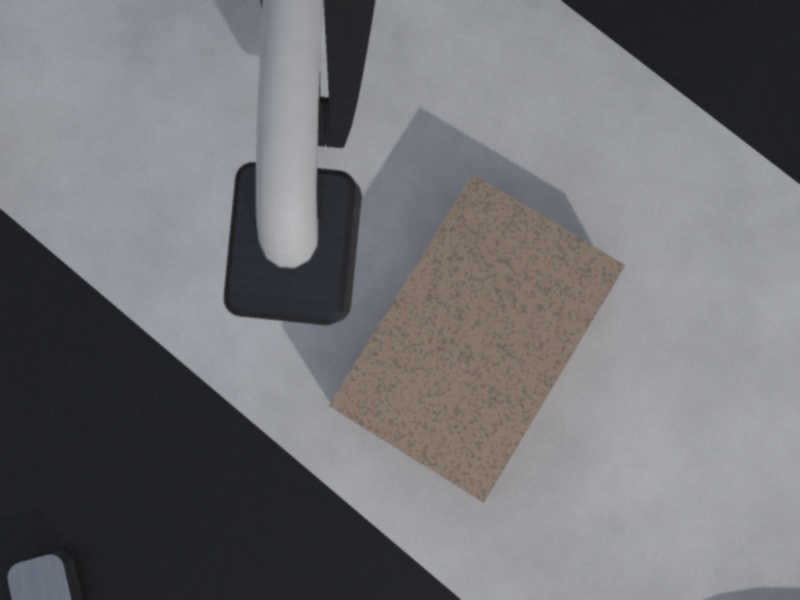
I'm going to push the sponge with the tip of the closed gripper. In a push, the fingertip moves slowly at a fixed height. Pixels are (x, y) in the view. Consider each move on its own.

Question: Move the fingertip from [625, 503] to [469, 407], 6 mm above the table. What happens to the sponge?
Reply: It slides, and turns clockwise by about 25° (seen from above).

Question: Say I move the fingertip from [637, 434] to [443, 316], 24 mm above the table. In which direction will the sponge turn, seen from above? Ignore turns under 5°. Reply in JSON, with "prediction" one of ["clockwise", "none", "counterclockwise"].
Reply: {"prediction": "none"}

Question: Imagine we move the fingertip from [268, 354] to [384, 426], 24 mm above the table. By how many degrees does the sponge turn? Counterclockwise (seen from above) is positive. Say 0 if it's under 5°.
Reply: 19

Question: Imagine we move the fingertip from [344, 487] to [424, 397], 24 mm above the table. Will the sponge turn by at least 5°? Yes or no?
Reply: No

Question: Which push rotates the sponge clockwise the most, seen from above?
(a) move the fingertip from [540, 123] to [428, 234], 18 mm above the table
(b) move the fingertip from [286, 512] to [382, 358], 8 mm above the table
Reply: (b)
